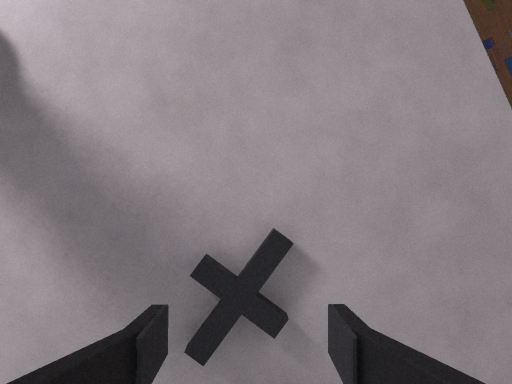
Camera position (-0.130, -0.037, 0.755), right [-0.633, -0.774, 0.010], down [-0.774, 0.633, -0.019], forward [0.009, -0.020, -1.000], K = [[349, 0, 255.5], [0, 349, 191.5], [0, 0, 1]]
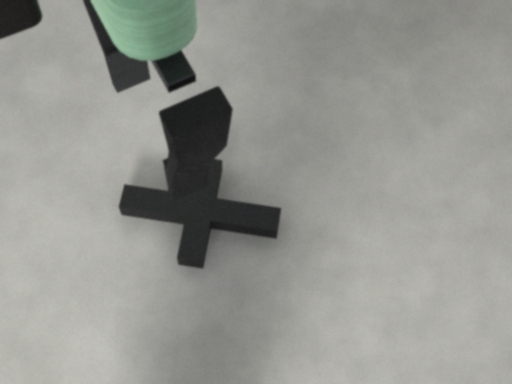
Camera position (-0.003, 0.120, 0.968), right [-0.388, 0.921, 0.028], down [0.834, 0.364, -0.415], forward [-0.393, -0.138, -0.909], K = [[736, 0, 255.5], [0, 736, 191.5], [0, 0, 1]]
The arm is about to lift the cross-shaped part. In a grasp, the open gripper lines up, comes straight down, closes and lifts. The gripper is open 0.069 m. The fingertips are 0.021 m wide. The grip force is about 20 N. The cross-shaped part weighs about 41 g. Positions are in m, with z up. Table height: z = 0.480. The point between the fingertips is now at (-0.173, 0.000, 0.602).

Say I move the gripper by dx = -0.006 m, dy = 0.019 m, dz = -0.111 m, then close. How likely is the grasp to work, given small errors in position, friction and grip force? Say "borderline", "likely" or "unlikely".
borderline
